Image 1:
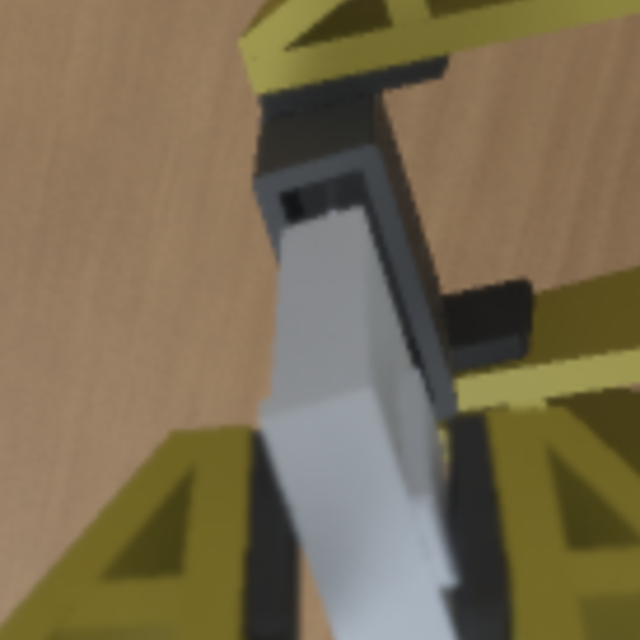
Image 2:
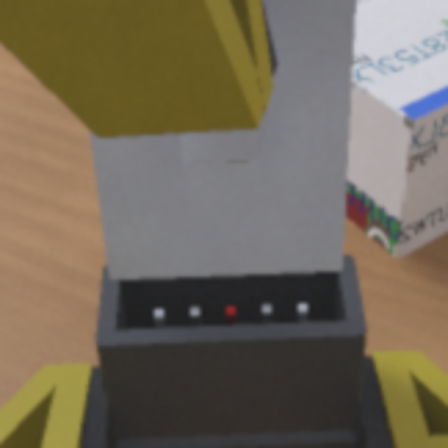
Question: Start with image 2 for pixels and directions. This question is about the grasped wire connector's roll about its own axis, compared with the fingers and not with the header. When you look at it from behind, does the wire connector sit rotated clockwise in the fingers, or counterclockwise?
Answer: counterclockwise

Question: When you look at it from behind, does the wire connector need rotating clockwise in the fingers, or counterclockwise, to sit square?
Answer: clockwise

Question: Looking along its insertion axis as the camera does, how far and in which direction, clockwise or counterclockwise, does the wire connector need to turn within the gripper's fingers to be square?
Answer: It needs to turn 14° clockwise in the fingers.
